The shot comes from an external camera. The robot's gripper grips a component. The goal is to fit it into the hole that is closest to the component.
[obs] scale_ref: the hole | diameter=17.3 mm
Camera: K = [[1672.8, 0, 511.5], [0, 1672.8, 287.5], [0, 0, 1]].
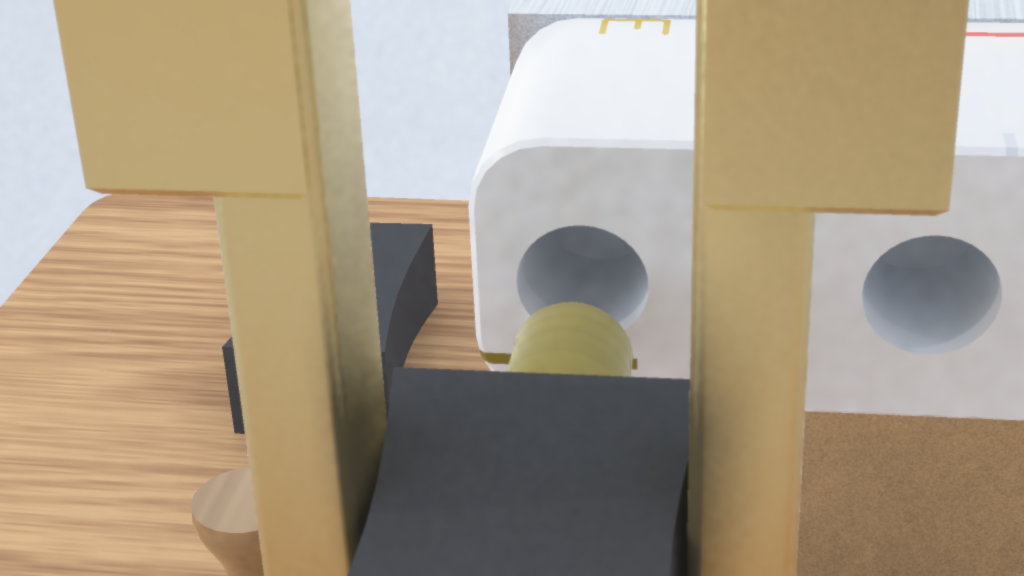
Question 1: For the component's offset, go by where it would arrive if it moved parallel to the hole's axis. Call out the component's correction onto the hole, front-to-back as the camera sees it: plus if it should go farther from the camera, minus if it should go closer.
-5 mm

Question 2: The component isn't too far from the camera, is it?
Yes, it is.

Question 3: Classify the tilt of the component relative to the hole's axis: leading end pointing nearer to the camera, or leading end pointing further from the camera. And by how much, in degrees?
0°

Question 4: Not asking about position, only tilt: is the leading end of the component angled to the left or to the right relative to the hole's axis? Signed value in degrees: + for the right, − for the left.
0
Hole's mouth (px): (582,284)
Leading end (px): (573,351)
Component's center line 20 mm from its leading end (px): (555,440)
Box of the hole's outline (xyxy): [517, 225, 648, 341]
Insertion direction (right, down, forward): [0.14, -0.49, 0.86]
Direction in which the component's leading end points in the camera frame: [0.14, -0.49, 0.86]
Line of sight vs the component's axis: 32°
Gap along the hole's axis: 9 mm
